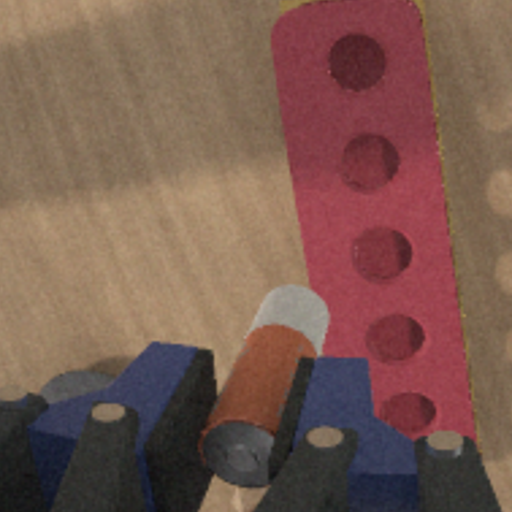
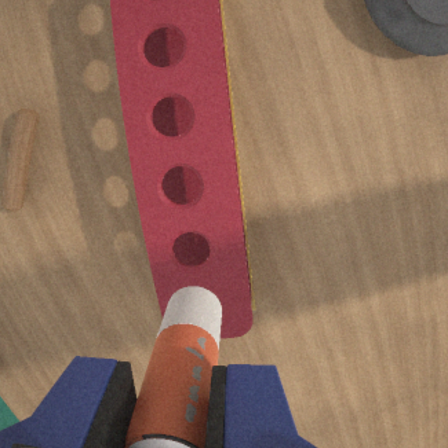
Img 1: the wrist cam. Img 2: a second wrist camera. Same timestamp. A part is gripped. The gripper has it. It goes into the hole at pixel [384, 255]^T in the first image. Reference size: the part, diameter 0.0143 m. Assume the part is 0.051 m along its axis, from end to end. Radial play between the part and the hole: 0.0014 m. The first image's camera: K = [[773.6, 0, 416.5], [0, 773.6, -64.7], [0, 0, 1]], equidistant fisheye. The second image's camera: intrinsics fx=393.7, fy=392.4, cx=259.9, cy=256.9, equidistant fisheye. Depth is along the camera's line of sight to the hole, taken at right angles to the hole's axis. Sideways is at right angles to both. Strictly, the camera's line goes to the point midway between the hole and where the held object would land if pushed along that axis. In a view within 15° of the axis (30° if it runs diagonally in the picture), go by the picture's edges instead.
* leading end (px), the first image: (294,314)
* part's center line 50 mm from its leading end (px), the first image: (243,455)
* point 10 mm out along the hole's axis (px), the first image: (382,268)
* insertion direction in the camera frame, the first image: [0.01, 0.02, 1.00]
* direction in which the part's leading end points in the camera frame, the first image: [0.01, 0.01, 1.00]
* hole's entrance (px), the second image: (180,186)
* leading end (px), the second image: (194,309)
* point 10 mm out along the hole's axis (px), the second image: (176,192)
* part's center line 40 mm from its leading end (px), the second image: (172,421)
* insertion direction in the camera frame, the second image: [-0.04, -0.39, 0.92]
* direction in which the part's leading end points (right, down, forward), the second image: [-0.04, -0.38, 0.92]
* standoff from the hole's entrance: 7.33 cm
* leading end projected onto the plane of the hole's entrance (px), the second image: (213,223)
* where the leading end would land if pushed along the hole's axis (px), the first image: (335,204)

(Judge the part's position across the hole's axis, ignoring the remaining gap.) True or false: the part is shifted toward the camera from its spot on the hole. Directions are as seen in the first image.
True

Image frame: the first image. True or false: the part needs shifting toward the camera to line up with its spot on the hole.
False

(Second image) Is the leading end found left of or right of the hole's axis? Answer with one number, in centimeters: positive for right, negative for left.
1.95
